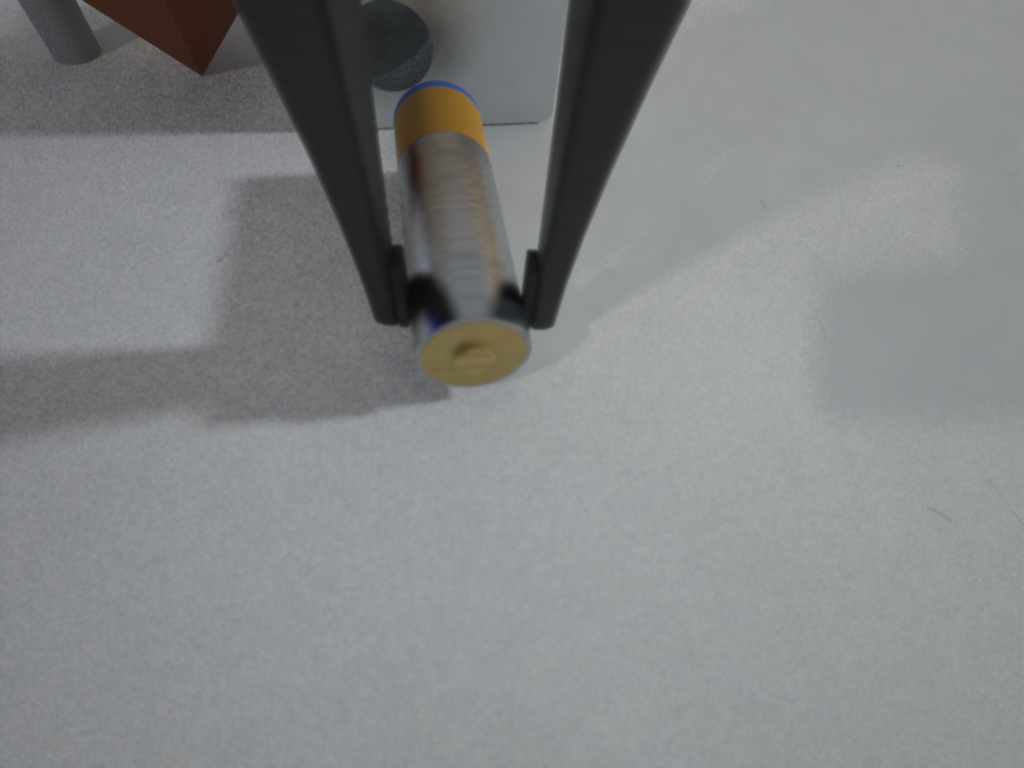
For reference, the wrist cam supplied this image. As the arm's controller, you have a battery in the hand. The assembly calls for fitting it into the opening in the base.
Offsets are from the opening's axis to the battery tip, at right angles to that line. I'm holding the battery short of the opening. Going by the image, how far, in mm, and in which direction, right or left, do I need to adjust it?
9.5 mm, left
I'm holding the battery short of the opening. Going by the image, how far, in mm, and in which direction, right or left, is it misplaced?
9.5 mm, right
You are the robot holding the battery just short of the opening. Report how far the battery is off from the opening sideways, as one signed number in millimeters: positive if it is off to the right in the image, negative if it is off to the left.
+9.5 mm
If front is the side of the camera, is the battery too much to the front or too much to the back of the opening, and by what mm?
Too much to the back, 8.1 mm.
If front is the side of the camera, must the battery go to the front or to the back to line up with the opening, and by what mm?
To the front, 8.1 mm.
